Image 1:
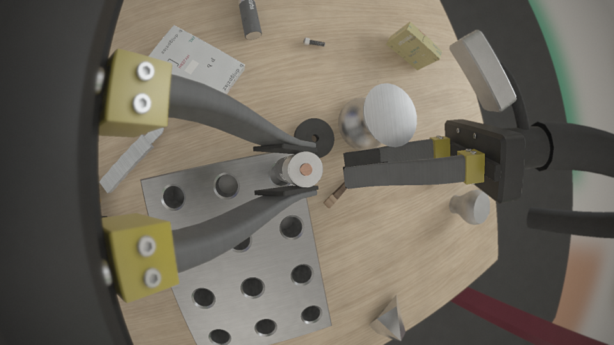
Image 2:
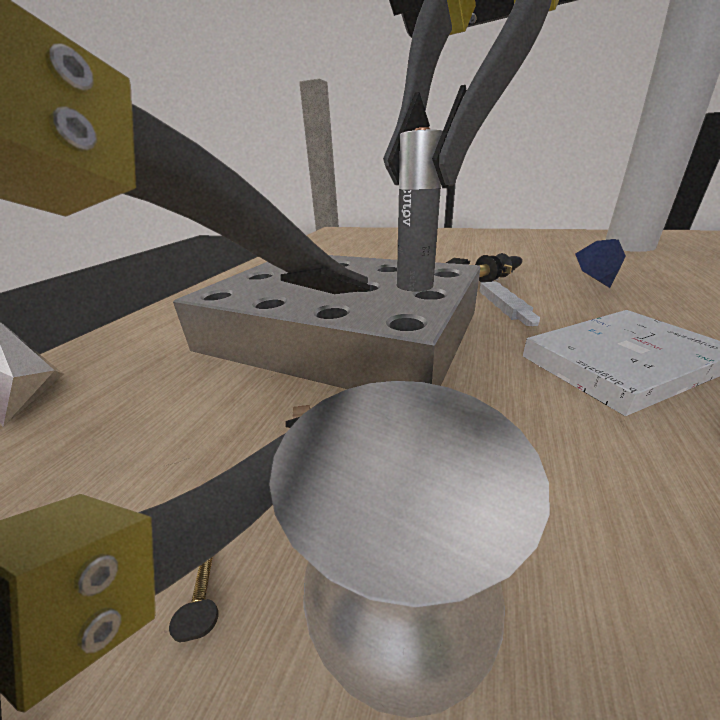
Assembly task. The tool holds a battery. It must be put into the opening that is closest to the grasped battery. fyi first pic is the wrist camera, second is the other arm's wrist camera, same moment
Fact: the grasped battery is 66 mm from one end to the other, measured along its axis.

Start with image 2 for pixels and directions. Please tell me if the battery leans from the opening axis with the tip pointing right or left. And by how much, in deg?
Left, 0.9°

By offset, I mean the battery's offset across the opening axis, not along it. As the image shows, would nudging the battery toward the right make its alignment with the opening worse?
Yes

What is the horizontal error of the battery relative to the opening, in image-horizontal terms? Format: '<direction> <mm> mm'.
right 3.8 mm

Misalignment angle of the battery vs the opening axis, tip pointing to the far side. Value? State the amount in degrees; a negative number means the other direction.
-2.3

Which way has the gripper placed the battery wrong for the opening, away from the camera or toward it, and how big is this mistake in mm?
Toward the camera, 2.0 mm.

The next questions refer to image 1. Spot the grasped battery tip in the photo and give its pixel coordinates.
[286, 169]

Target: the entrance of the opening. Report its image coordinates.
[281, 174]

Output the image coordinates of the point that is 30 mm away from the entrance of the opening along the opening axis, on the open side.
[288, 175]

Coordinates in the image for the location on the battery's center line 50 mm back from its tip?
[299, 169]

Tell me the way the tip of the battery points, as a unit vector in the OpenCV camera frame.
[-0.24, -0.03, 0.97]

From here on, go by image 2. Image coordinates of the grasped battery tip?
[414, 286]

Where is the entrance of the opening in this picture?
[406, 322]

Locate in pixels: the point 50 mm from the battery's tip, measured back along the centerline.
[420, 173]

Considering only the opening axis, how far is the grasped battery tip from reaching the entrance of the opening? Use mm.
20.7 mm

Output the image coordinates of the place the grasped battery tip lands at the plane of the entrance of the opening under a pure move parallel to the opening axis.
[413, 323]

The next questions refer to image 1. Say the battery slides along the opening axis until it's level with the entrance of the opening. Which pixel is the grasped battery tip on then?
[281, 169]
